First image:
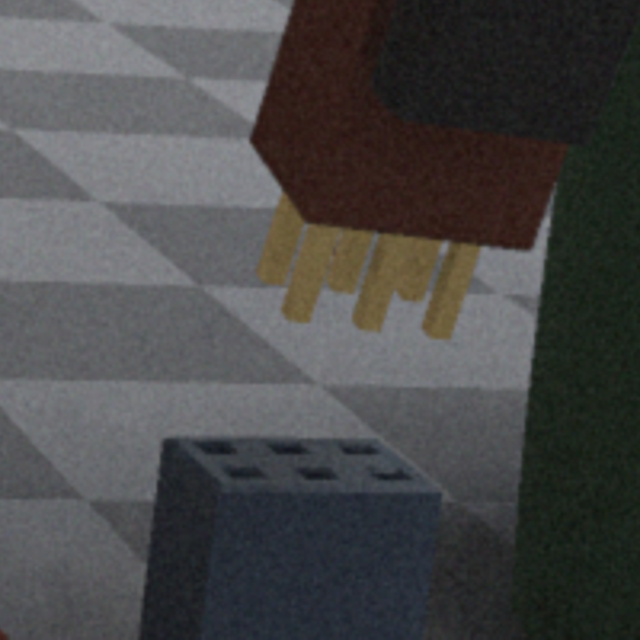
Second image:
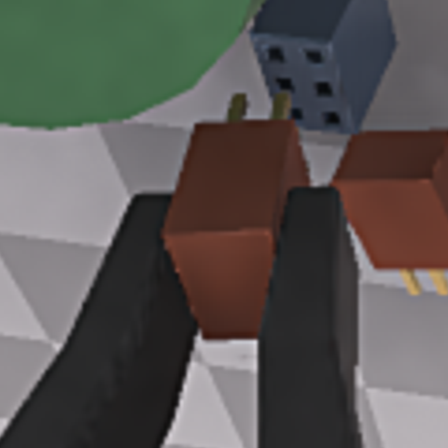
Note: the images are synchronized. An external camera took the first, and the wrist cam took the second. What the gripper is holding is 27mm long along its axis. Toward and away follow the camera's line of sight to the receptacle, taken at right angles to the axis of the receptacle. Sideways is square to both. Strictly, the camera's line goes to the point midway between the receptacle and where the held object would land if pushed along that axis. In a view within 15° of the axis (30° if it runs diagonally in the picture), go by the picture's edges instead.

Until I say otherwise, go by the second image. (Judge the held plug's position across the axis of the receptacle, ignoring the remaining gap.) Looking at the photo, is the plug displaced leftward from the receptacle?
Yes
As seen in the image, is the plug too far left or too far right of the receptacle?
Too far left
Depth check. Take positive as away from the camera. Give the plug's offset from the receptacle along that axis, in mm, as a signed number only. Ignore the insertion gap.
-1.9
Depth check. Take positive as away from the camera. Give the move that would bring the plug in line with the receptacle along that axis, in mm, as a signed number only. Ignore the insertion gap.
+1.9
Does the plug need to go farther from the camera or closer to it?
Farther from the camera, by 1.9 mm.
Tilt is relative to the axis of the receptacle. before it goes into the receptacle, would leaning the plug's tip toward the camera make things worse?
no
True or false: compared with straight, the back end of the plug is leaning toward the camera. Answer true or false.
true
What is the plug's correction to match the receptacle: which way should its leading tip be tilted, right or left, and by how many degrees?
Right, 8.0 degrees
